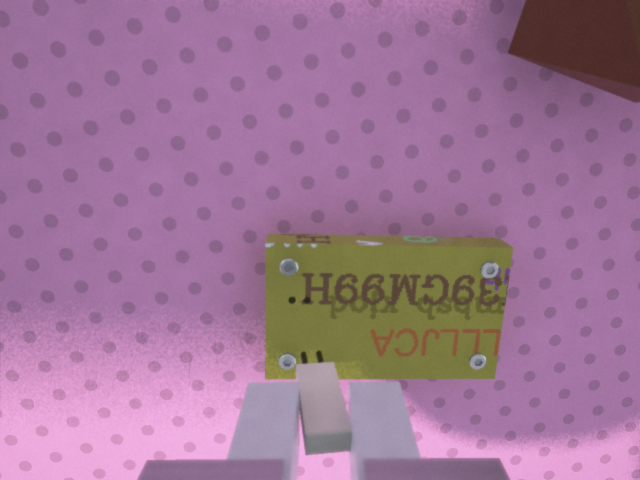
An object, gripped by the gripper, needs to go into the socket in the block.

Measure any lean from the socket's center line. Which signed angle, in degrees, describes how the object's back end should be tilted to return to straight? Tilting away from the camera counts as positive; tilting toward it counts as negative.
-2°
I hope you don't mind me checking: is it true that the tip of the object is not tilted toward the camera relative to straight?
No
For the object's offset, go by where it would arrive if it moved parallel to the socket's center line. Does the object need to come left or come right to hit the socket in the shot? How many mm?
Left, 2.2 mm
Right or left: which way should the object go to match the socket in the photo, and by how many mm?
Left, 2.2 mm
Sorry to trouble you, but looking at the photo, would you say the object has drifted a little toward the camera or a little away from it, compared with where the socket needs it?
away
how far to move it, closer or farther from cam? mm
closer, 8.5 mm
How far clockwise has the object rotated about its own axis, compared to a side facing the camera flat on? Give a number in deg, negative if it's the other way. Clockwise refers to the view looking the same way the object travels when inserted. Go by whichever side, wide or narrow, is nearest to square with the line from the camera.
10
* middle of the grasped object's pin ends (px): [311, 353]
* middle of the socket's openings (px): [299, 300]
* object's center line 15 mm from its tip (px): [318, 392]
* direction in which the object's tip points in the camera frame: [-0.14, -0.30, 0.94]
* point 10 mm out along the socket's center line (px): [299, 318]
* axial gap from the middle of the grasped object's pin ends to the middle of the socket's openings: 10.9 mm
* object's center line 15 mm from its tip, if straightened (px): [313, 390]
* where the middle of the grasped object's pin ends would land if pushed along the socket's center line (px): [309, 332]
